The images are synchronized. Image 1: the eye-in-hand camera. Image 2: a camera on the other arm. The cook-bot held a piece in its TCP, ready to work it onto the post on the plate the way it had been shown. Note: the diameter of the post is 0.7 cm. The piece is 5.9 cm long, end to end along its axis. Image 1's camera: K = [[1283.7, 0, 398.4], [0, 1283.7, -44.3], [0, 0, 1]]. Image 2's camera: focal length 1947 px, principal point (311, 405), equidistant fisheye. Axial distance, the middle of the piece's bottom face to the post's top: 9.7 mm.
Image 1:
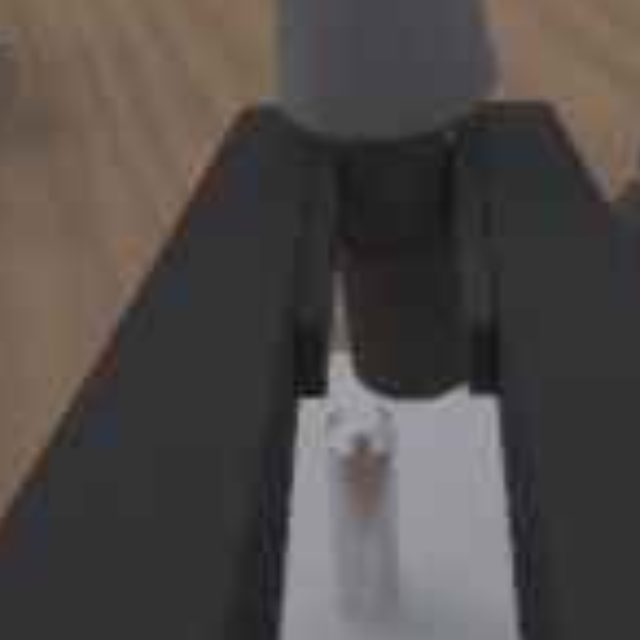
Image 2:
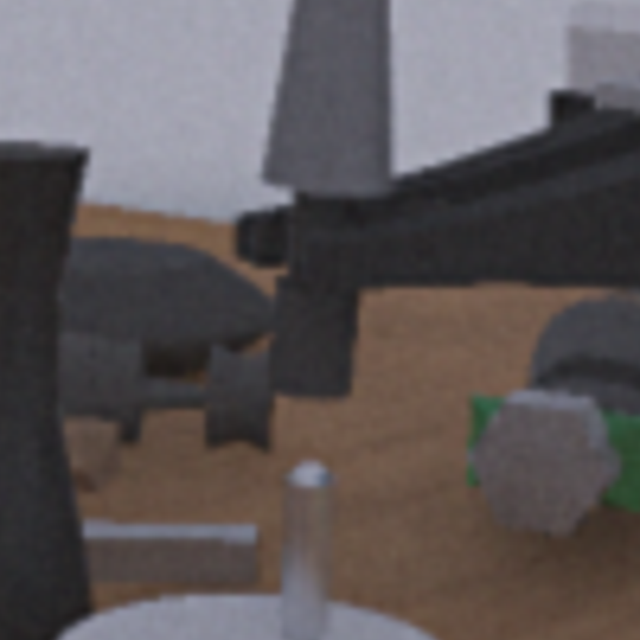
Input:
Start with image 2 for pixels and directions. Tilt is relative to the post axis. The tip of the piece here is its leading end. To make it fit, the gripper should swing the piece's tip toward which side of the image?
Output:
Right

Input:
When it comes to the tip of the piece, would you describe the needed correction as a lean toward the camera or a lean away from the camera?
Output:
Toward

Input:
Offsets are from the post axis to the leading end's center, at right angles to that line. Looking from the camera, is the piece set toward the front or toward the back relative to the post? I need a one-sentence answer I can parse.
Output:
It is set toward the back.

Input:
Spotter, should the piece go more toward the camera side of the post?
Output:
Yes
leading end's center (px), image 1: (416, 356)
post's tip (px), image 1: (359, 418)
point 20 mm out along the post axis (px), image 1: (352, 248)
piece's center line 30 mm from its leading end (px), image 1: (385, 71)
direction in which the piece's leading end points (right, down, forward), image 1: [0.09, 0.91, 0.41]
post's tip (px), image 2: (311, 468)
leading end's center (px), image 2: (309, 389)
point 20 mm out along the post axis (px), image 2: (318, 325)
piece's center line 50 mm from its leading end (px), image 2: (339, 32)
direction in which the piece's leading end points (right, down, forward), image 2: [-0.08, 0.96, 0.29]
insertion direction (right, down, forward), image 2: [-0.04, 0.97, 0.23]
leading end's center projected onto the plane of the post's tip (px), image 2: (306, 456)
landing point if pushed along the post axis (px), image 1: (417, 436)

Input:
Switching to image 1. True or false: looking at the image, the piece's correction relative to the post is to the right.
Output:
False
